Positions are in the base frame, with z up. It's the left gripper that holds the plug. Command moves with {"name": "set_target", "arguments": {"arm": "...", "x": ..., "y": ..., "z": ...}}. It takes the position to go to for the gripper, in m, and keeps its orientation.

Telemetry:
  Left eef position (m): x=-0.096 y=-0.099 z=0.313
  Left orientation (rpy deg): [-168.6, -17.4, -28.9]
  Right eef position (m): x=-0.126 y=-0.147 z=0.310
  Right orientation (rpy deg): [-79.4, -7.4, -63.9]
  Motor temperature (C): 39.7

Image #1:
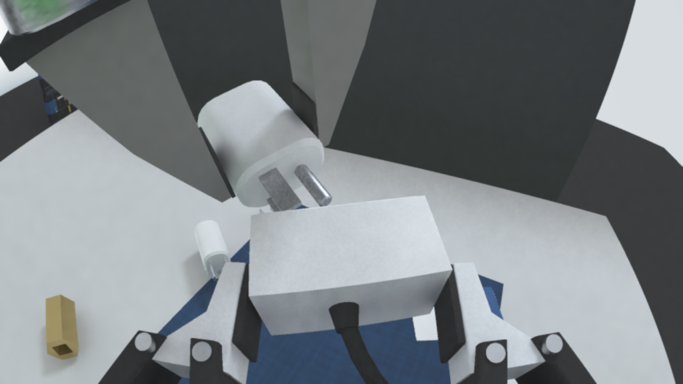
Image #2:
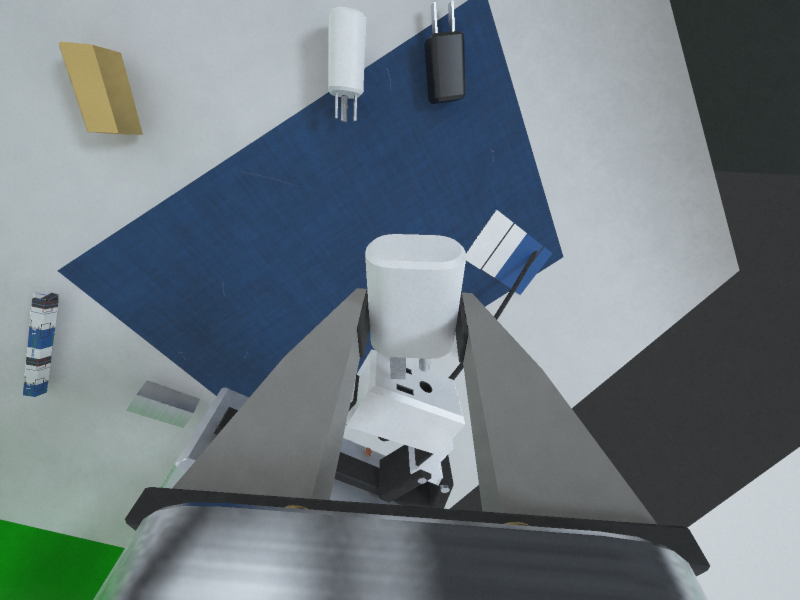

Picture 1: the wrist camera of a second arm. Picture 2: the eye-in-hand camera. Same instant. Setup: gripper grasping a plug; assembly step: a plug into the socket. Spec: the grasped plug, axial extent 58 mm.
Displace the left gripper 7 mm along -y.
{"name": "set_target", "arguments": {"arm": "left", "x": -0.096, "y": -0.106, "z": 0.313}}
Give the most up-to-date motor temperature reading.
39.7 C
